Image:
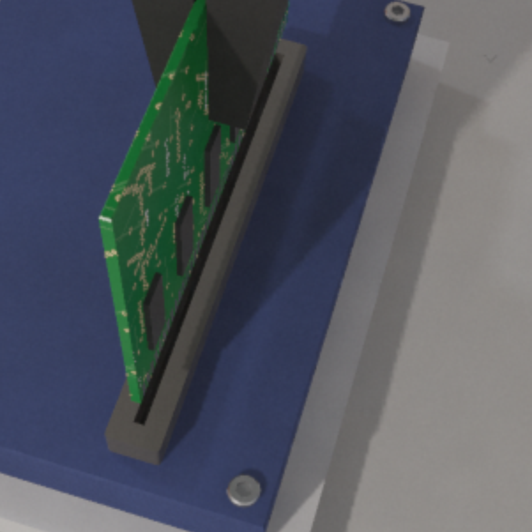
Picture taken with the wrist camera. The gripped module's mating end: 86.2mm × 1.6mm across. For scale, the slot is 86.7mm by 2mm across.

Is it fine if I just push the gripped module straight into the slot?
Yes. It's lined up and straight, so guide it straight in.
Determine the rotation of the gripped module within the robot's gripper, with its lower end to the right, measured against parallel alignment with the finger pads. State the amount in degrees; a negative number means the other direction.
0.2
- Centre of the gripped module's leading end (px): [216, 193]
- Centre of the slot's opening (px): [216, 220]
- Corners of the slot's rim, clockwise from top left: [273, 57], [282, 60], [147, 417], [136, 413]
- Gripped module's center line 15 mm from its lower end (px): [217, 140]
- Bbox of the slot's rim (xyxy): [136, 57, 282, 417]
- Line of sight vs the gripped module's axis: 35.2 degrees
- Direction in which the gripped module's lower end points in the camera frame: [-0.05, 0.41, 0.91]
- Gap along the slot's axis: 8.8 mm
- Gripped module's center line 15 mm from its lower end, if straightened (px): [218, 140]
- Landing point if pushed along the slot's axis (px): [216, 220]
